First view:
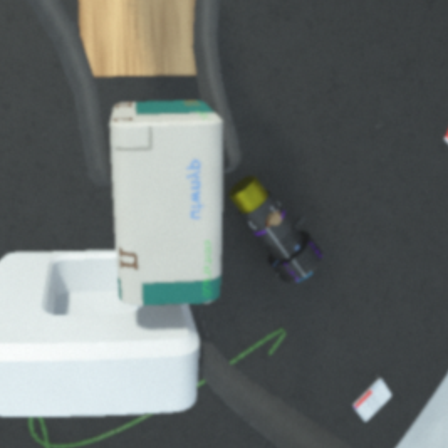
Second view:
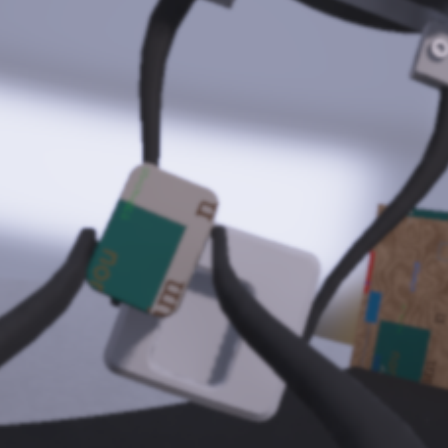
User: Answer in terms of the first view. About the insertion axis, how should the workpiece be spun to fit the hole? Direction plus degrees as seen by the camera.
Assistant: CCW 3.3°
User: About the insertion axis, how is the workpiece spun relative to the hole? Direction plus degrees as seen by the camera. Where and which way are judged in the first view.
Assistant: CW 3.3°
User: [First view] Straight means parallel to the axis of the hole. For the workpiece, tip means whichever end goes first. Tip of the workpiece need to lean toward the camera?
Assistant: No
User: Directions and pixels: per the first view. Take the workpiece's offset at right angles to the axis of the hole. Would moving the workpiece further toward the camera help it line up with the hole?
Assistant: No
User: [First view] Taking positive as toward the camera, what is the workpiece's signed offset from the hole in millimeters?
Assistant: +12.4 mm
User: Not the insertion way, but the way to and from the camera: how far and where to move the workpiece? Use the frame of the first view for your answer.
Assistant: 12.4 mm farther from the camera
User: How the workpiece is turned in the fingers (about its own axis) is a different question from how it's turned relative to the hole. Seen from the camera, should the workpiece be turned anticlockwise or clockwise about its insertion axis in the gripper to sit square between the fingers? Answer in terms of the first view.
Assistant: Anticlockwise
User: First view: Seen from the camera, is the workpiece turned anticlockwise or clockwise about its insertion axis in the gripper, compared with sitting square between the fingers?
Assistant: Clockwise
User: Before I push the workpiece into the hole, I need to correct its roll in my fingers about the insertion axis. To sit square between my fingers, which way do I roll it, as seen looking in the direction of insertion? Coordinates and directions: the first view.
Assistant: Counterclockwise
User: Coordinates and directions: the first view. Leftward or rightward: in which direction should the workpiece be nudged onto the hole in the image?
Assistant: Leftward
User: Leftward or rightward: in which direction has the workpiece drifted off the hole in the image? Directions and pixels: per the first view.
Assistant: Rightward
